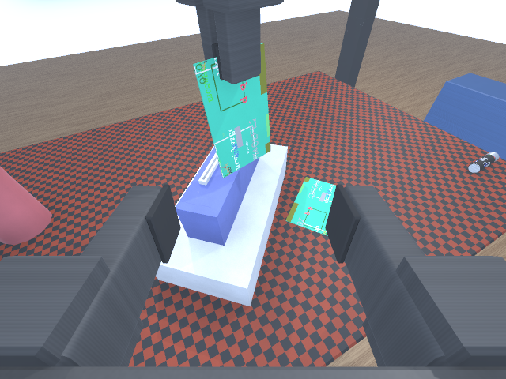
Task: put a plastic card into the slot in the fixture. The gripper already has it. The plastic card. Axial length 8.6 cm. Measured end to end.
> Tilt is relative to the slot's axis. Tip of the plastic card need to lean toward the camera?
No
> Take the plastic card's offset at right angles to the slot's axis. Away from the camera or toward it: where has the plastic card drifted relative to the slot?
Toward it
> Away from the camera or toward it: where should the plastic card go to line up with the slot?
Away from it
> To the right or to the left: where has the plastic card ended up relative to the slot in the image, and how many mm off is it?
To the right, 30 mm
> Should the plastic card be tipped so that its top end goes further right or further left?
right
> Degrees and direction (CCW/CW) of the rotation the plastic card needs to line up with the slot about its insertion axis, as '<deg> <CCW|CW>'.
35 CCW
